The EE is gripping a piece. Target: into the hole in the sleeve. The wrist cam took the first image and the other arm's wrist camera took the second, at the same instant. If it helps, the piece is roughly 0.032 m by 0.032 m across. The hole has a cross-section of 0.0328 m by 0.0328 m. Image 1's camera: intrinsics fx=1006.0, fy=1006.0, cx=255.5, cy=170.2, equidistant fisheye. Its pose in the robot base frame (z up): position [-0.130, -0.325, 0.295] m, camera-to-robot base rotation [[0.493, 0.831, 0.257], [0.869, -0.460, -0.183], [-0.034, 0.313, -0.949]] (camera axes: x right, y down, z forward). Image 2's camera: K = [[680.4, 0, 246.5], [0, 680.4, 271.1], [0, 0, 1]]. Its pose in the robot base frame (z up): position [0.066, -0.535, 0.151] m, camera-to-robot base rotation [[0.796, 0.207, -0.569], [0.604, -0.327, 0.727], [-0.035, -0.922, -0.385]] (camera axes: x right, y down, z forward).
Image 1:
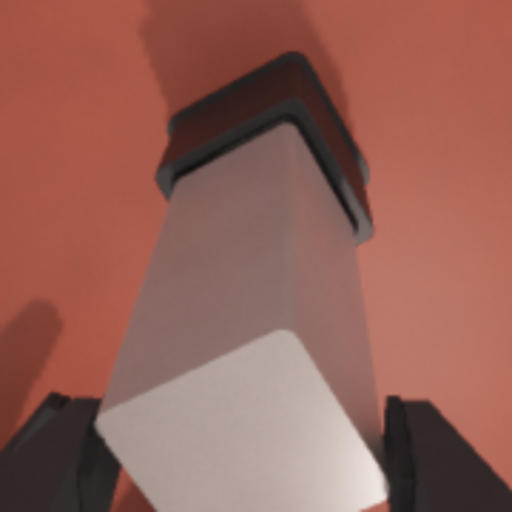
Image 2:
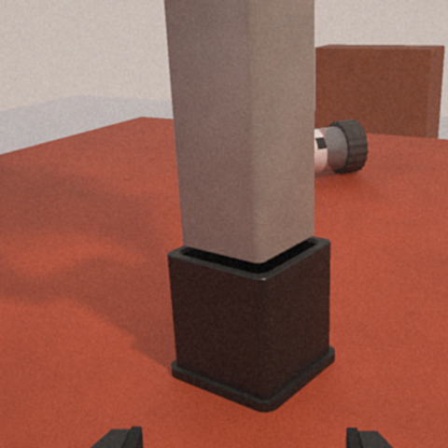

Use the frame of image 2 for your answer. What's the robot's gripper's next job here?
It's lined up and straight, so push it straight in.
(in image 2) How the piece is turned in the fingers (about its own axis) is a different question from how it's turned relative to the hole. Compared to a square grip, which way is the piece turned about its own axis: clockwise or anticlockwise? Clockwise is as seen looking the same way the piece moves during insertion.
Anticlockwise
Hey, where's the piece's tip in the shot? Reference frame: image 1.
(264, 209)
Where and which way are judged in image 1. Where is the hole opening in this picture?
(265, 205)
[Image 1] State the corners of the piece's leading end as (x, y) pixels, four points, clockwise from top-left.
(170, 183), (291, 119), (357, 234), (239, 293)
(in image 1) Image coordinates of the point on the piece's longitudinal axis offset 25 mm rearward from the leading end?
(261, 250)
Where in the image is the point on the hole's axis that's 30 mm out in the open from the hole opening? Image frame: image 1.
(261, 255)
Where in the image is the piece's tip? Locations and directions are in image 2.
(249, 238)
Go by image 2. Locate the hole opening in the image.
(249, 246)
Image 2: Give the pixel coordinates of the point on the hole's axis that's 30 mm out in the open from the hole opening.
(246, 155)
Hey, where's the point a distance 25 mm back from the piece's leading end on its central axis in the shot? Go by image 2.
(246, 162)
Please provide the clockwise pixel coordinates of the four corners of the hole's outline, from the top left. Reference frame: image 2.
(178, 252), (240, 224), (319, 241), (260, 273)
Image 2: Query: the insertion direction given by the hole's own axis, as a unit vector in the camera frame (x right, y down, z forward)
[0.04, 0.92, 0.39]
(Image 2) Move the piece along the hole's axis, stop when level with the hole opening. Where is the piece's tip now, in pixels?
(249, 246)
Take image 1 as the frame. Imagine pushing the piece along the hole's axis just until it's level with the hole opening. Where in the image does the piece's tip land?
(264, 205)
